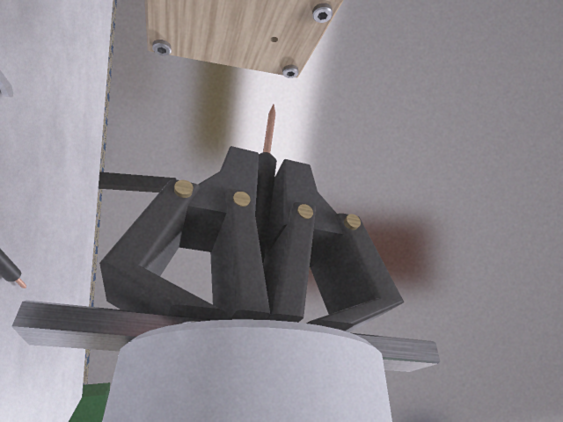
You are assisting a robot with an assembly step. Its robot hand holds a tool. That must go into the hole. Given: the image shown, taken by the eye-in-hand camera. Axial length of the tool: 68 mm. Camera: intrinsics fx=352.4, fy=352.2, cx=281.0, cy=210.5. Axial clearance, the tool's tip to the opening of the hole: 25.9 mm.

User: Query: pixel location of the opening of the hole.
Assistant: (274, 39)
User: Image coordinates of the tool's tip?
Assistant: (273, 104)
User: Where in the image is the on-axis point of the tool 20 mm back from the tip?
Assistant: (266, 151)
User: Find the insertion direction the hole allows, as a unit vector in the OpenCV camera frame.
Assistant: [-0.03, -0.97, 0.25]
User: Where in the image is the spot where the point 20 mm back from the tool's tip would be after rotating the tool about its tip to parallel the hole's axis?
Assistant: (274, 154)
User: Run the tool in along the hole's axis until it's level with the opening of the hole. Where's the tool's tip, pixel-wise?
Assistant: (272, 44)
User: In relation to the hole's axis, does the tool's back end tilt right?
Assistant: No
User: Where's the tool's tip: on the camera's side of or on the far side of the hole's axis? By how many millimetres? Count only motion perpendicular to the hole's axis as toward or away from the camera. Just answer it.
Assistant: Far side, 2.5 mm
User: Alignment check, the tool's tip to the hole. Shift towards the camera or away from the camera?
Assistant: Towards
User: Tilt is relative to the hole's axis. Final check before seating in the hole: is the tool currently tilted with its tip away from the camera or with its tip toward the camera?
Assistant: It is tilted with its tip 6° away from the camera.
